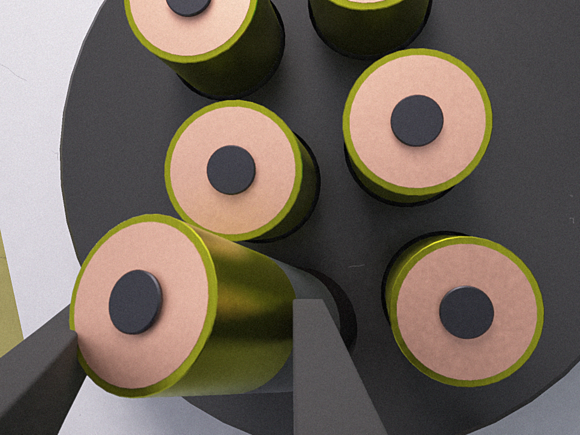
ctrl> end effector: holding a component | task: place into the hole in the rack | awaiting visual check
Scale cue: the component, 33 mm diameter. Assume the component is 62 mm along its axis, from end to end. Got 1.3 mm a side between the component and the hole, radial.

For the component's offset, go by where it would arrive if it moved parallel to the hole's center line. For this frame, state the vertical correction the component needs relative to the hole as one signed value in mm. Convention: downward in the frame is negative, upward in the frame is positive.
-2 mm
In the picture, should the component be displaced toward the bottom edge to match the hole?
Yes
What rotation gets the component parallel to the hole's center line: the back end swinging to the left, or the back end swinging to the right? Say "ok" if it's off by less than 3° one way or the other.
right
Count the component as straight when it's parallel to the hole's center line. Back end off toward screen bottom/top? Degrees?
Toward screen top, 13°
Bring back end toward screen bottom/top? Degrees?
Toward screen bottom, 13°
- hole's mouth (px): (295,328)
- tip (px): (283,328)
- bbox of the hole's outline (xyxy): [235, 266, 356, 390]
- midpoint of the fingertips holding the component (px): (200,315)
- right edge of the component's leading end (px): (340,328)
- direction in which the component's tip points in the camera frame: [0.42, 0.24, 0.87]
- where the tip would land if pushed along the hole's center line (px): (288,322)
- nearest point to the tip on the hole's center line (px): (290,334)
